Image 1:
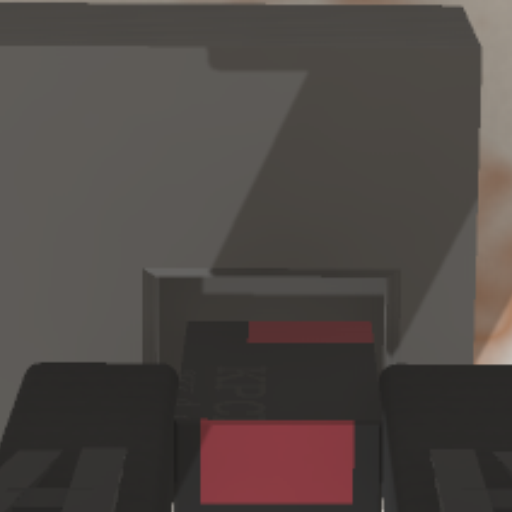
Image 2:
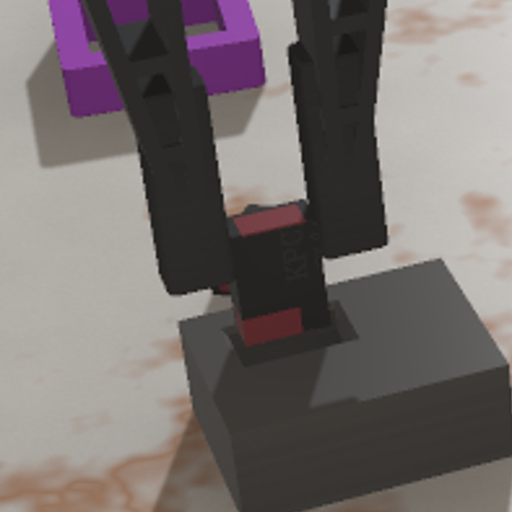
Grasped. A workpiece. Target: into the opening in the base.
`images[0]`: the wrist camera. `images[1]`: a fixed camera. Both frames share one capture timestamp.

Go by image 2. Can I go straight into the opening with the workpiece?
Yes. It's lined up and straight, so slide it straight in.
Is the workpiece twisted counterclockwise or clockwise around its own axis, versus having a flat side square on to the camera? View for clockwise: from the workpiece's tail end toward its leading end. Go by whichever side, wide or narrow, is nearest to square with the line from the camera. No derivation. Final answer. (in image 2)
counterclockwise
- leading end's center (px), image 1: (279, 364)
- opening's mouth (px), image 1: (271, 348)
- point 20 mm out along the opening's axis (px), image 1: (269, 450)
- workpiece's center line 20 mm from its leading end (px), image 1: (278, 468)
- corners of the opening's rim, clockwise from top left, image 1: (155, 280), (388, 281), (385, 416), (156, 415)
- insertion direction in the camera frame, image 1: [-0.01, -0.22, 0.98]
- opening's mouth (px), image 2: (289, 333)
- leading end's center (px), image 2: (283, 326)
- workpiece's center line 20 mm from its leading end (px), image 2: (267, 220)
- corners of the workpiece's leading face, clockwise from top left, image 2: (235, 325), (319, 305), (331, 326), (246, 347)
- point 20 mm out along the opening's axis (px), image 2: (273, 228)
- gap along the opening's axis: 1 mm
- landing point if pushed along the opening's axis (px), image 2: (284, 331)
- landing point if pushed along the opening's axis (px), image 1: (279, 359)
